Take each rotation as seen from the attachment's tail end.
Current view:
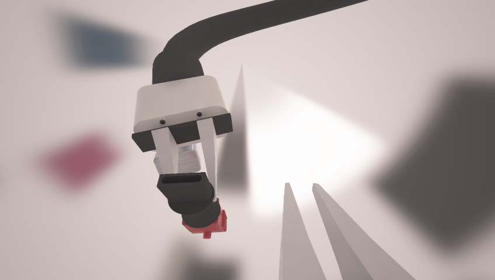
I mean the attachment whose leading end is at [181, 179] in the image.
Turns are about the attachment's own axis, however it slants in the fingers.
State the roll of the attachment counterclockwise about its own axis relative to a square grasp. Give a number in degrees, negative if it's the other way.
14.1
